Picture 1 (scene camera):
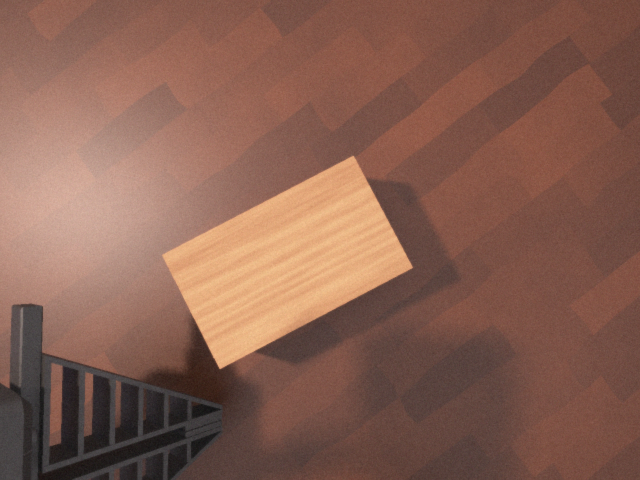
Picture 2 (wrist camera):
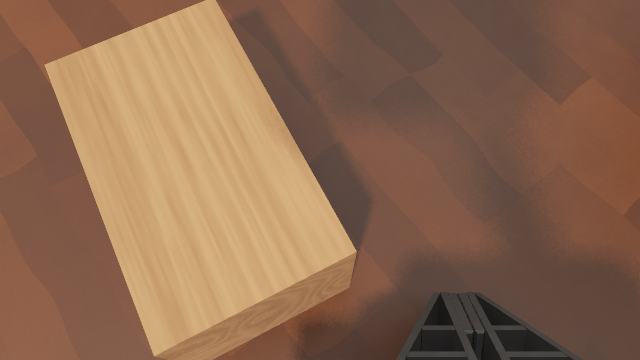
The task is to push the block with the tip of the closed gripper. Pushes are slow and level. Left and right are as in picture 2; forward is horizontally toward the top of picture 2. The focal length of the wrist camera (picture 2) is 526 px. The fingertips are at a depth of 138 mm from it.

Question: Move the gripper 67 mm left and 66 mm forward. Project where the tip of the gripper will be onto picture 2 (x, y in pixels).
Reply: (217, 99)

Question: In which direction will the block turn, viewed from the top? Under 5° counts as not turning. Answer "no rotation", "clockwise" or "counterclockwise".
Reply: counterclockwise
